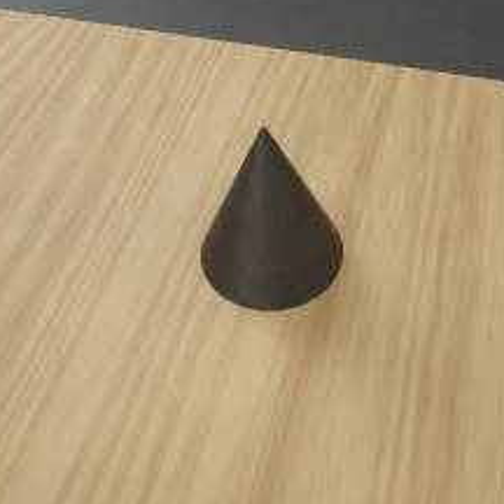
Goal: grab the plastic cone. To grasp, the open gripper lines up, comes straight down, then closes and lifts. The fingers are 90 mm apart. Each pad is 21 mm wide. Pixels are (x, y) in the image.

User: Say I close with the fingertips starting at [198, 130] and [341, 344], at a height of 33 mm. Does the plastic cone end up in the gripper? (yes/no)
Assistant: yes
